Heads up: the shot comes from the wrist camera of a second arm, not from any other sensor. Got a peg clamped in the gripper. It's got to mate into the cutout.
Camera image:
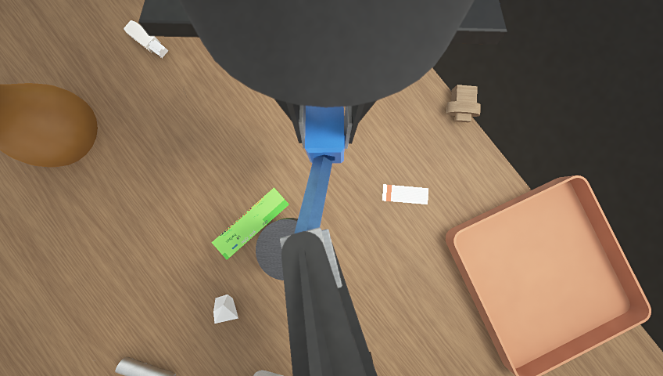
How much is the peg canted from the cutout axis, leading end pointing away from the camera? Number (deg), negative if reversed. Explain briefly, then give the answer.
If it were straight, the peg would be seen about 73° from end-on
It's seen about 50° from end-on
Its back end leans 73 - 50 = 23° nearer to the camera, so its leading end points further from the camera
Final answer: 23

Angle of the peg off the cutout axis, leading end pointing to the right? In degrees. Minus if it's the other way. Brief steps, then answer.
Leading end at [322, 163]
30 mm back along its center line: [313, 201]
If it were straight, that would be at [322, 209]
The difference has a component of 8.0 px to the left
At about 1.64 px/mm, that's 8.0 / 1.64 = 4.9 mm
Its back end leans asin(4.9 / 30) = 9° that way, so its leading end points to the right
Final answer: 9

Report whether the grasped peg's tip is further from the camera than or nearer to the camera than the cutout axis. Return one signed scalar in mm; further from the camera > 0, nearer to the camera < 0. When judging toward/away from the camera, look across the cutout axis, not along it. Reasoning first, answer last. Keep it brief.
Leading end at [322, 163], cutout at [324, 158]
Gap along the axis ≈ 2.9 mm
Pushed straight in, it lands at [322, 159]
Its miss has a component of 0.9 px further from the camera
Scale that way ≈ 0.48 px/mm
Offset = 0.9 / 0.48 = 1.9 mm
Final answer: 1.9

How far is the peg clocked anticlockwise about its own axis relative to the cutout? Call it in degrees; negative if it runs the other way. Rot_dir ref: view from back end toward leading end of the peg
-7

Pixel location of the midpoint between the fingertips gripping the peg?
[305, 233]

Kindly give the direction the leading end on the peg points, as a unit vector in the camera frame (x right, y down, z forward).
[0.15, -0.81, 0.57]
